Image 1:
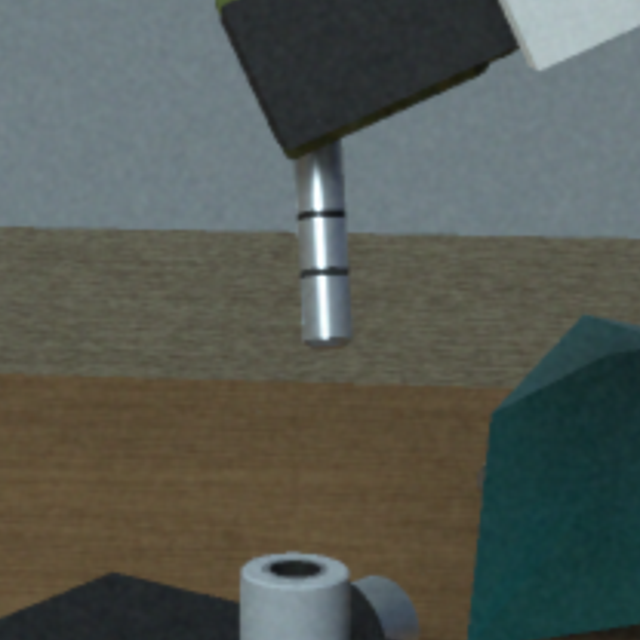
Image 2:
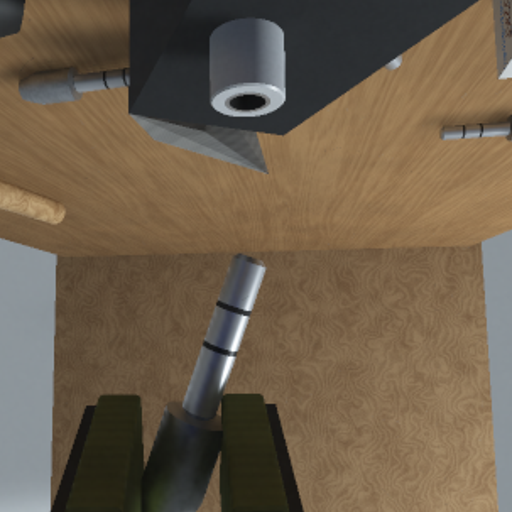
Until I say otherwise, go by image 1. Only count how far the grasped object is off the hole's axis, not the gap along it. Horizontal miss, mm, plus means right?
3.9 mm
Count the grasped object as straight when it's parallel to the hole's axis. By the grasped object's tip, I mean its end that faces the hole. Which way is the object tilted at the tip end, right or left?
Right
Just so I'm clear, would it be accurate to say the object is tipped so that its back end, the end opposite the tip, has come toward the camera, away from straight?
No
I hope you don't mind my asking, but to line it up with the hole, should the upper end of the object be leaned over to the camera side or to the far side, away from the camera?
Camera side
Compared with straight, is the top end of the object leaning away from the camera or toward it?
Away
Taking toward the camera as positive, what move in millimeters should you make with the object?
-0.7 mm
